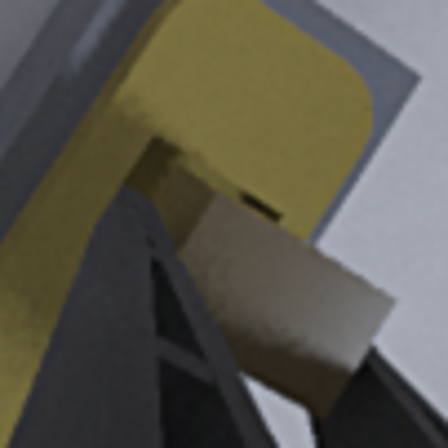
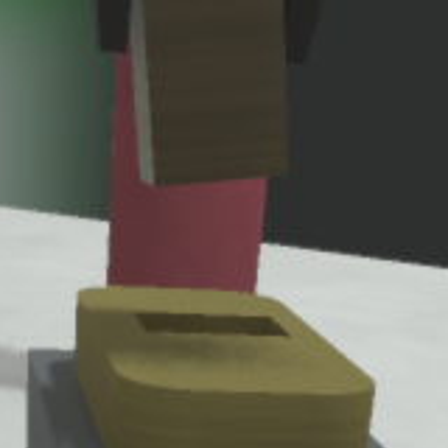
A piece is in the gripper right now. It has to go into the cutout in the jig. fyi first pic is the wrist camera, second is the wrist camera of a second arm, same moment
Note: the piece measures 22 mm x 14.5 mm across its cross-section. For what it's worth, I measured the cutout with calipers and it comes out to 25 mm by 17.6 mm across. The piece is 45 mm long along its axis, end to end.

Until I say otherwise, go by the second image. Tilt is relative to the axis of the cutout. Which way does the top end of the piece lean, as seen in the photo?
Left
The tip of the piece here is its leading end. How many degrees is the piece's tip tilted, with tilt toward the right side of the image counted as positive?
7°
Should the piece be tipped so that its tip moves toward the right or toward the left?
Its tip should move toward the left.
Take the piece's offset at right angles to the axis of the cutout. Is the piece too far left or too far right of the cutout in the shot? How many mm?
Left, 1.5 mm
